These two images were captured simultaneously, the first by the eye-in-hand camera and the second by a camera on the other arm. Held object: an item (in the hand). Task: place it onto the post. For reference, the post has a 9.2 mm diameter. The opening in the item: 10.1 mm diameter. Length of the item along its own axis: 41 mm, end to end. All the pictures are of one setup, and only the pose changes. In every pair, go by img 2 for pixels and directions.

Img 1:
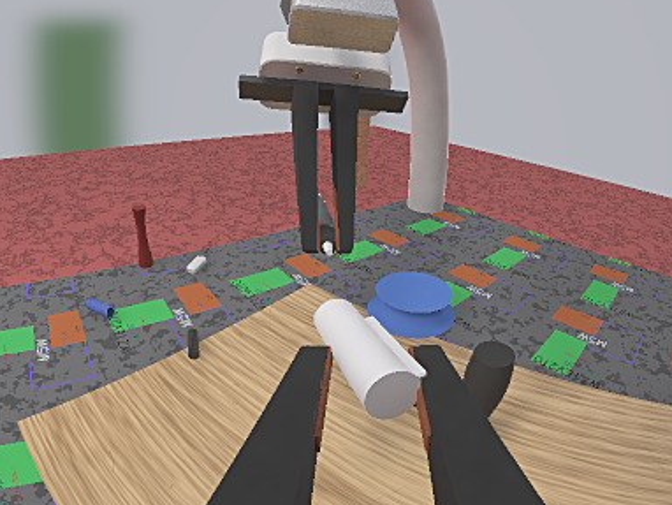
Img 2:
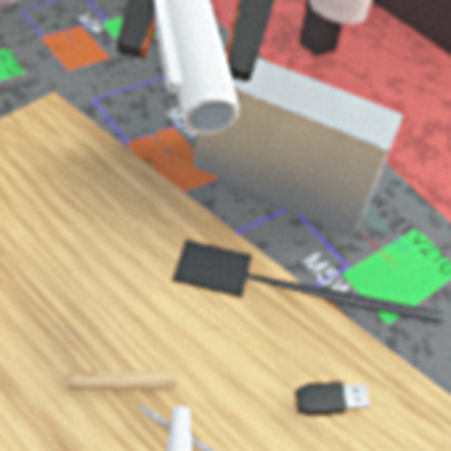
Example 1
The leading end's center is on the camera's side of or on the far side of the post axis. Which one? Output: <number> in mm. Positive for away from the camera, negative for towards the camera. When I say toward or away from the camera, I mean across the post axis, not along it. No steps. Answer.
0.7
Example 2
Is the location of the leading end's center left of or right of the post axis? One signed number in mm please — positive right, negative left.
4.1
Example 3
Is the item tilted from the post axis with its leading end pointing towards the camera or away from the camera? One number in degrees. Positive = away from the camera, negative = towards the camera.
1
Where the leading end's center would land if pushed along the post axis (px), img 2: (205, 410)

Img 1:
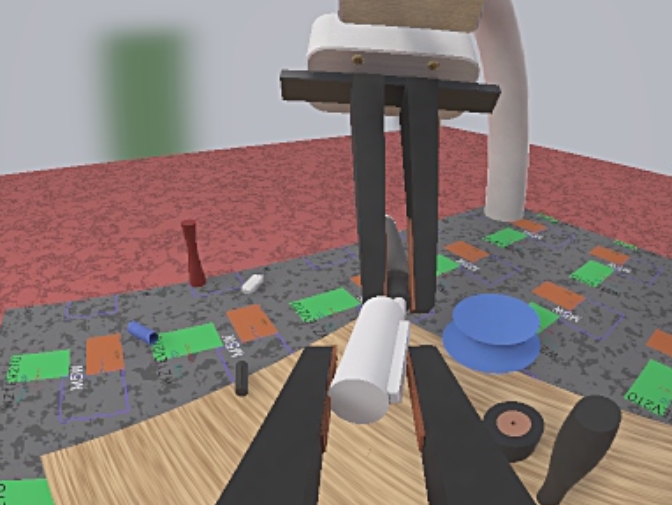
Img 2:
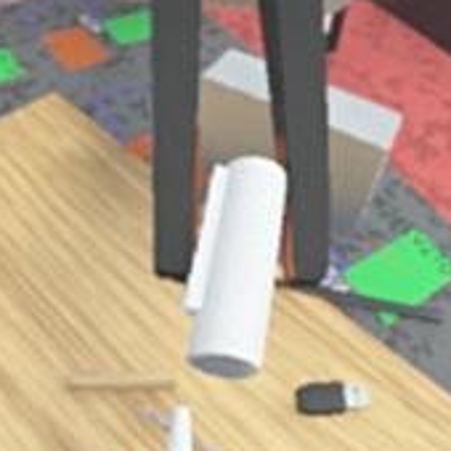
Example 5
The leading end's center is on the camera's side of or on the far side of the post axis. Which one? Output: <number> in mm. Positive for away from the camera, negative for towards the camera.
-3.4
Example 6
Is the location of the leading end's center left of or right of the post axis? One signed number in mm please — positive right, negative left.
6.6
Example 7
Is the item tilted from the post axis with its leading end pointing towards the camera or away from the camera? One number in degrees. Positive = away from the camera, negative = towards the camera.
-3
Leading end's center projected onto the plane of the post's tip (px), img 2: (221, 405)
